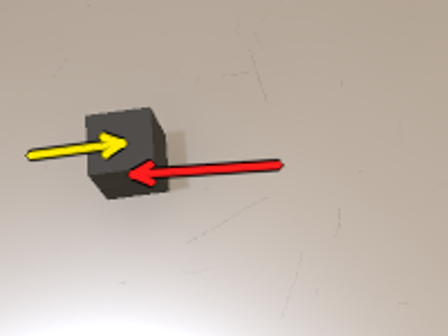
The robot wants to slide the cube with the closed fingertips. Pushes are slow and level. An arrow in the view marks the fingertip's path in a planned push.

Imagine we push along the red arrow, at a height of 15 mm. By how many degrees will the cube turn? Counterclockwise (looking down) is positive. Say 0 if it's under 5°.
-43

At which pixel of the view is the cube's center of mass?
(128, 154)

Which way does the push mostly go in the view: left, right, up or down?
left

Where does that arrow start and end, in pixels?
From (278, 165) to (133, 174)
